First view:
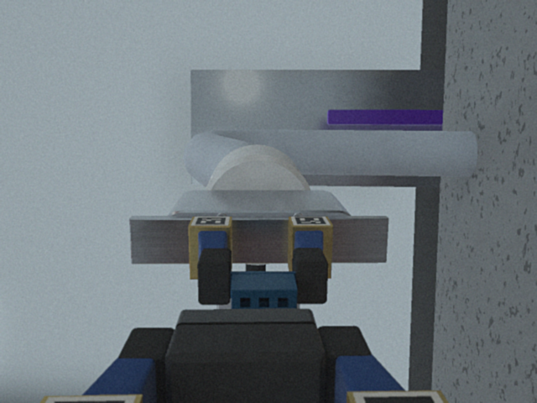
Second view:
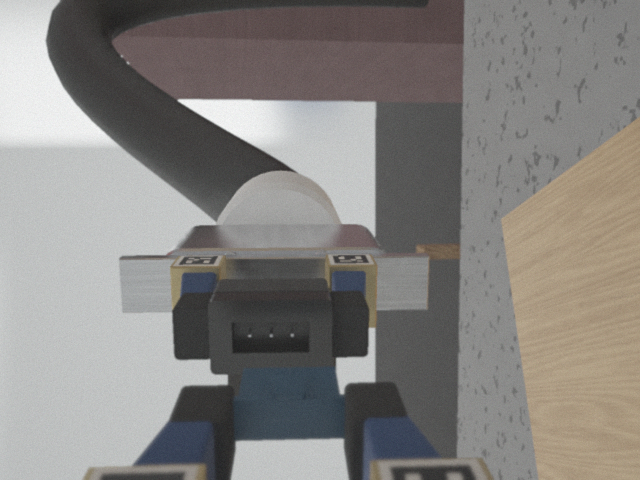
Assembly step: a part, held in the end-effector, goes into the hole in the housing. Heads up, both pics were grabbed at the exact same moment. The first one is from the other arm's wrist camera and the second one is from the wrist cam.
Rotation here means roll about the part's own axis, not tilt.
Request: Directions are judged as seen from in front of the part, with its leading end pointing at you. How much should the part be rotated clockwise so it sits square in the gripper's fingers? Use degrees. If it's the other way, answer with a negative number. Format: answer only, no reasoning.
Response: 0.0
